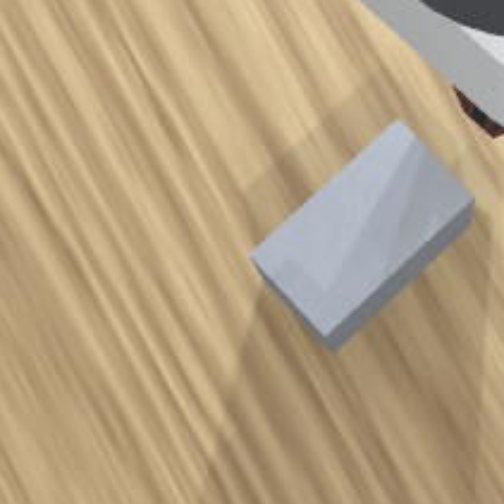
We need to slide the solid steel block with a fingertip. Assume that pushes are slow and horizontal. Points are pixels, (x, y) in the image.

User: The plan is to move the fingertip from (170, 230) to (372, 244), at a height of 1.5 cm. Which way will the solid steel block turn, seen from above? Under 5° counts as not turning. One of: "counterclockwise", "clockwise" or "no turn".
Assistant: counterclockwise
